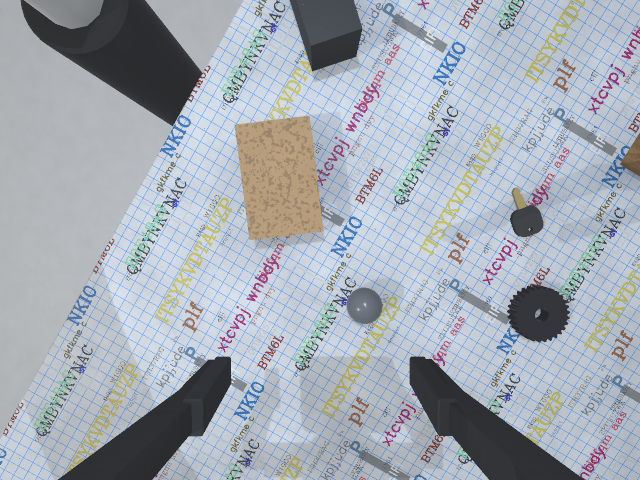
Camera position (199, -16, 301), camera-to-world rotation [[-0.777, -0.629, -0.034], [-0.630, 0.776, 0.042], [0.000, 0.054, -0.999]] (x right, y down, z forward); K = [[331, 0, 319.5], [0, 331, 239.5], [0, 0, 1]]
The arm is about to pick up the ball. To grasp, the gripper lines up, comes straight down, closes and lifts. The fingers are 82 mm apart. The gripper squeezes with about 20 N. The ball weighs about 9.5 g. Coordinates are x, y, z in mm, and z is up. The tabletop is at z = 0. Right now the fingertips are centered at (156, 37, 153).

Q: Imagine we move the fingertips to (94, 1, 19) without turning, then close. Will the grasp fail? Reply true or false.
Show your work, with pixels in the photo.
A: Open fingertips: (353, 314) and (448, 313)
Their height above the table: 19 mm
Way in: a finger hits the ball at (354, 309).
Answer: true

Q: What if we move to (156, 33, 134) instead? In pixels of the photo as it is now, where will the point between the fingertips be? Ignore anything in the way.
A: (325, 348)

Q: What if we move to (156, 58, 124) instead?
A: (296, 375)
